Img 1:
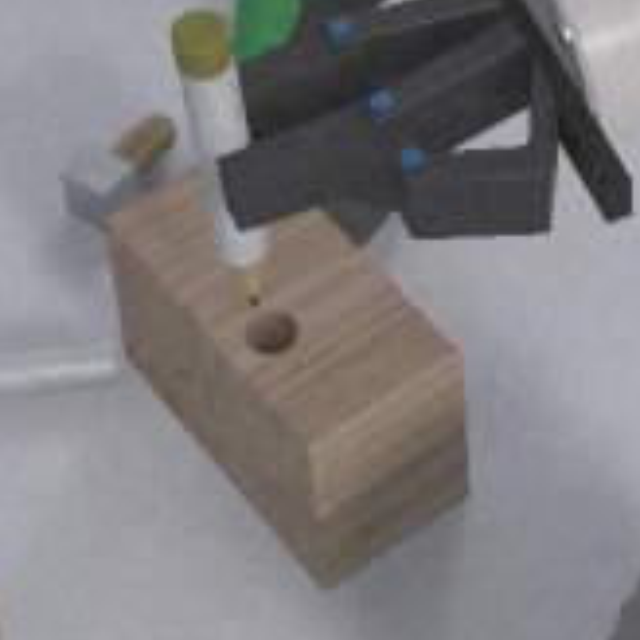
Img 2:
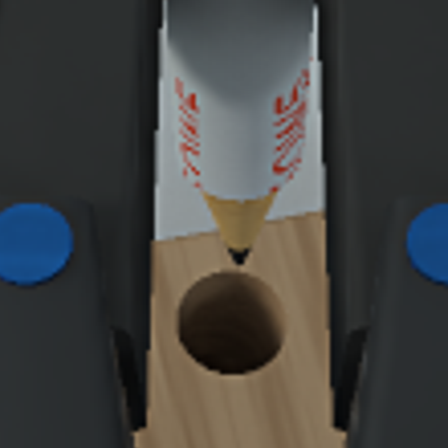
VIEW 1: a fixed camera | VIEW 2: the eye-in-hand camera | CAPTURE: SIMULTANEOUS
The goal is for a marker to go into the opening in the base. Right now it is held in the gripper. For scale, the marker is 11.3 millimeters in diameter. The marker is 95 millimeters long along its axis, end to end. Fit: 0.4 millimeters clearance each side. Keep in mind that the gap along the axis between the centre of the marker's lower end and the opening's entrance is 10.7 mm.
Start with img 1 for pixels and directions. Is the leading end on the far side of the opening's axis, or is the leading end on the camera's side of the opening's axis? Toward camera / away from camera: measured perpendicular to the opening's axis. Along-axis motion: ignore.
camera's side
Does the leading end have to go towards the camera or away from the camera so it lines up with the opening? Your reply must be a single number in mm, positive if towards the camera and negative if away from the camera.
-0.9
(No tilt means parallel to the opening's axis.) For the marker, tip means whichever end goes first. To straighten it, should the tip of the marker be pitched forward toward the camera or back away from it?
The tip should be pitched forward toward the camera.
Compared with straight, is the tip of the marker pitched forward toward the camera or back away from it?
The tip is pitched back away from the camera.
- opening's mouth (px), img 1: [271, 332]
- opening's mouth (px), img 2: [231, 322]
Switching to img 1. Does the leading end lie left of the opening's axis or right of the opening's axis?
left
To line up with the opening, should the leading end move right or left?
right
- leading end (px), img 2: [239, 260]
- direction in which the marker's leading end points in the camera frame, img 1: [0.09, 0.72, 0.69]
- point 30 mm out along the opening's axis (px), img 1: [261, 240]
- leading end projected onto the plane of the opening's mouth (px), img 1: [259, 337]
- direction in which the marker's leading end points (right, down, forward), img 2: [0.00, 0.61, 0.79]
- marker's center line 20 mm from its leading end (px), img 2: [239, 162]
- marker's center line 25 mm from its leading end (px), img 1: [241, 238]
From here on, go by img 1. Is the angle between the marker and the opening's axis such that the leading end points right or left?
right
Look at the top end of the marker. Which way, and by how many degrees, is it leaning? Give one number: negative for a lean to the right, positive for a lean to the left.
+3°
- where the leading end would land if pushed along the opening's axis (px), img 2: [230, 296]
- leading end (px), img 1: [255, 305]
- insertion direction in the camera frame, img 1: [0.06, 0.79, 0.61]
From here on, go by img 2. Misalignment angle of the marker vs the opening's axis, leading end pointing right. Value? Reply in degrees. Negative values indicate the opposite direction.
+6
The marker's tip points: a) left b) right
b
